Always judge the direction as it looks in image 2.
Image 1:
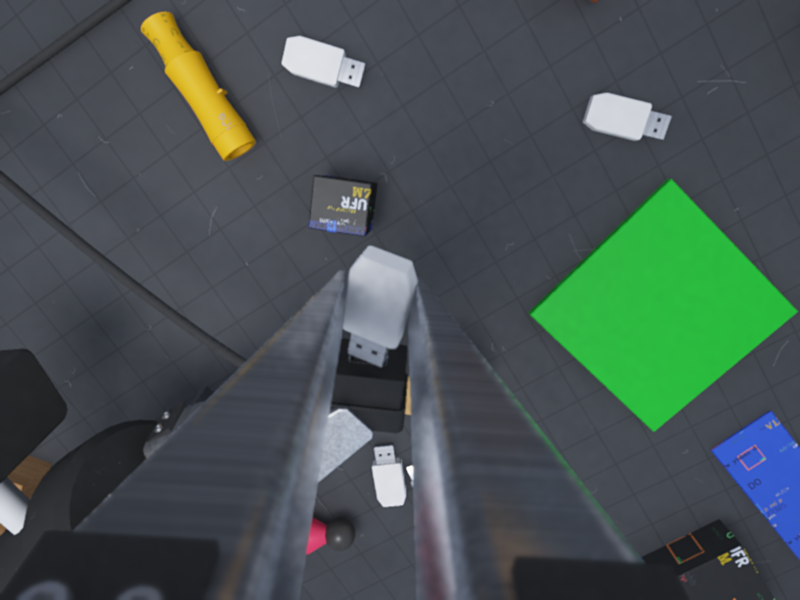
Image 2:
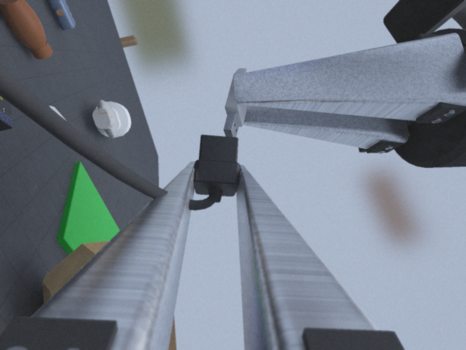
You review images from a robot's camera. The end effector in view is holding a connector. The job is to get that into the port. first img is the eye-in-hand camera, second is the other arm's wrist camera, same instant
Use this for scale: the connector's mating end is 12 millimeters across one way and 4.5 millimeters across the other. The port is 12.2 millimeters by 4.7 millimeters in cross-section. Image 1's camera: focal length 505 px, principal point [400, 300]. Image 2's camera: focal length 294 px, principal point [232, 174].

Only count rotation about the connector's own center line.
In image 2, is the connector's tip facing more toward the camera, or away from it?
Toward
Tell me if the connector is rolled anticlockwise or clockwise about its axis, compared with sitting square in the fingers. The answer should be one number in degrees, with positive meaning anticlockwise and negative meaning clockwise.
19
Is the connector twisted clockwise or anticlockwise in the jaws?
Anticlockwise
